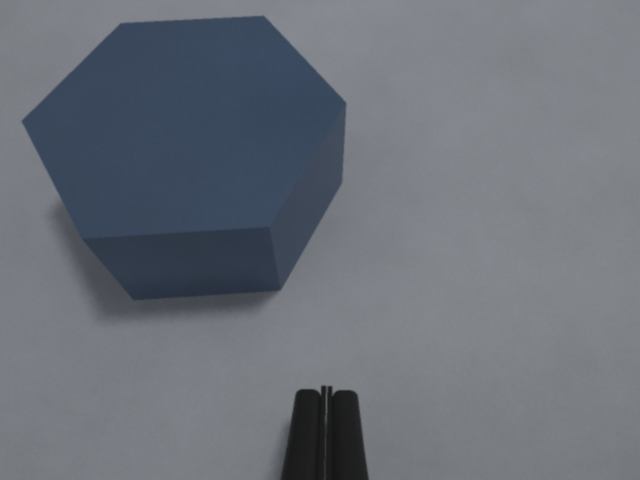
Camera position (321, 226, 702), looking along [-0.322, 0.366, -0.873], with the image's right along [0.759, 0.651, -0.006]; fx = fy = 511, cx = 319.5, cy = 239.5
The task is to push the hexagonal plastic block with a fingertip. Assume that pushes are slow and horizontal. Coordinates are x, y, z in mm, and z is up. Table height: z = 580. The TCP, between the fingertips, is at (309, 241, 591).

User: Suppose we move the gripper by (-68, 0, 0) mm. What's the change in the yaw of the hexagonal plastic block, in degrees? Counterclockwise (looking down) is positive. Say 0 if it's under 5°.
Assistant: -26
